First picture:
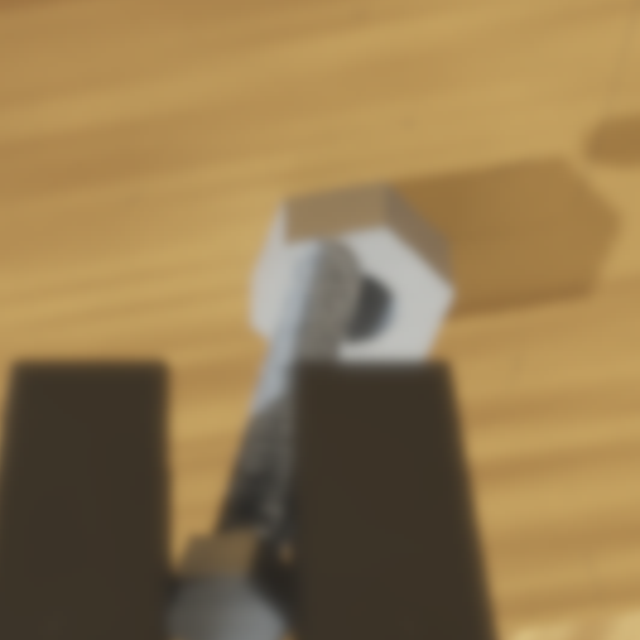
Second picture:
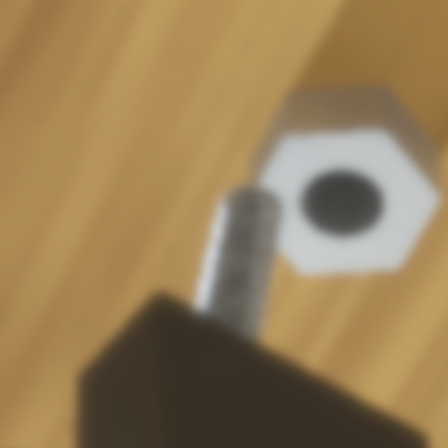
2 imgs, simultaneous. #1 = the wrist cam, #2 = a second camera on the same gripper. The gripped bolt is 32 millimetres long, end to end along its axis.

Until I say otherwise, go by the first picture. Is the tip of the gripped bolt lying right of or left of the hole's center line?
Left
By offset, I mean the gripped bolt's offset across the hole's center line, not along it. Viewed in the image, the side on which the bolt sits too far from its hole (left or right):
Left
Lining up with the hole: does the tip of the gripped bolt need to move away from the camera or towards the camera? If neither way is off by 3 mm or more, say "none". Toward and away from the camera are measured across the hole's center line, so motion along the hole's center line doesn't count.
Away
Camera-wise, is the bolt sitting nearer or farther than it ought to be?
nearer
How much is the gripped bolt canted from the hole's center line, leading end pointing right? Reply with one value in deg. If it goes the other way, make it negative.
+10
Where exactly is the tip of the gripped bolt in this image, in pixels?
(330, 263)
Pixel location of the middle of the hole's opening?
(352, 308)
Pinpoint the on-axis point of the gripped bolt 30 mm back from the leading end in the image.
(230, 604)
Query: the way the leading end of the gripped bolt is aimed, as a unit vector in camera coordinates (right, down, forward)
[0.19, -0.54, 0.82]
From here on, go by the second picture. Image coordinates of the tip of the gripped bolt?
(254, 204)
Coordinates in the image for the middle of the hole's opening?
(342, 203)
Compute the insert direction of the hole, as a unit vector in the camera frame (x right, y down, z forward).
[0.08, -0.58, 0.81]
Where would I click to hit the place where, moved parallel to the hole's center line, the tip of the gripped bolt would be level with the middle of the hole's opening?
(257, 173)
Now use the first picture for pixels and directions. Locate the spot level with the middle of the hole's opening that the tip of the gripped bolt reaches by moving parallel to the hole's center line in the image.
(330, 231)
